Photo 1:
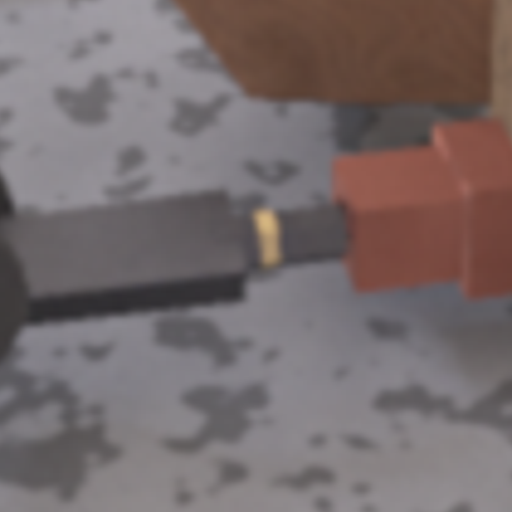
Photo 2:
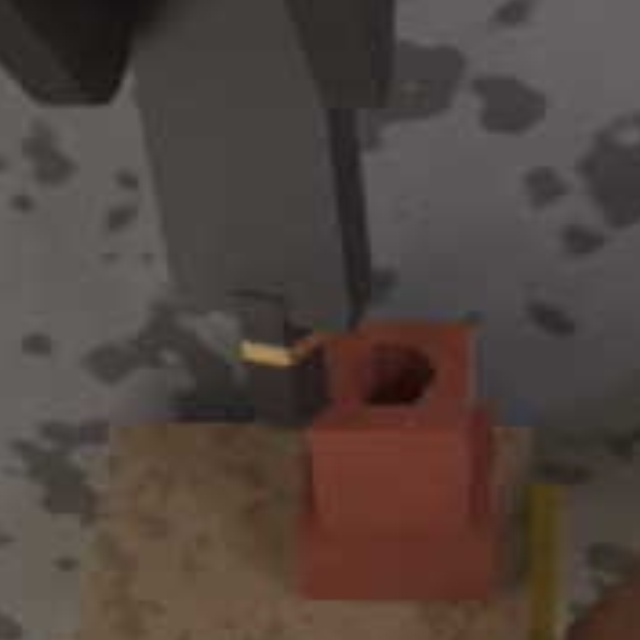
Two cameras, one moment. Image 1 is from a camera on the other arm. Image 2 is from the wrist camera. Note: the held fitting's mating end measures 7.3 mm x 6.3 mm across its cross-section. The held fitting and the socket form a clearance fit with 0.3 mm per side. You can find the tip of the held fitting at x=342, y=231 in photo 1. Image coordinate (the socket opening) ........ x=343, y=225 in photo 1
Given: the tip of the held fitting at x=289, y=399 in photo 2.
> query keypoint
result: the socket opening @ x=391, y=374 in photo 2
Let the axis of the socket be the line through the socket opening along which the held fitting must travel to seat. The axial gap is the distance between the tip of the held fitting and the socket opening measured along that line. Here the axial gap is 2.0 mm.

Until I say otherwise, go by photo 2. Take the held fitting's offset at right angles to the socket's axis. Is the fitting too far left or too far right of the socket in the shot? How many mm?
Left, 8.8 mm
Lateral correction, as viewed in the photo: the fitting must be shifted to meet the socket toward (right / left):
Right
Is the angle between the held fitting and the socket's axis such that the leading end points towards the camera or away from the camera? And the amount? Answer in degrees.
0°
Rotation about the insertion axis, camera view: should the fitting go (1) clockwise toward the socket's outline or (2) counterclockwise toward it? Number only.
2
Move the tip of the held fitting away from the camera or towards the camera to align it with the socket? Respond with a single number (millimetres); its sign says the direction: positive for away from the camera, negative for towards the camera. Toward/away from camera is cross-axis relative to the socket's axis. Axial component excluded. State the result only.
+3.1
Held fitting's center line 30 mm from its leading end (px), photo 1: x=101, y=260
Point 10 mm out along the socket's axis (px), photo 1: x=267, y=235
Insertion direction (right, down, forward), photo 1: [0.97, -0.11, 0.22]
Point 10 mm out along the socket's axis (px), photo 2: x=385, y=297
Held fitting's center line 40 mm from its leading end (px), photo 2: x=237, y=32
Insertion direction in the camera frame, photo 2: [-0.01, 0.71, 0.70]
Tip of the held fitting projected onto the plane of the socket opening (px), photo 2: x=291, y=414
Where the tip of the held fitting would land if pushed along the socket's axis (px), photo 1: x=358, y=229
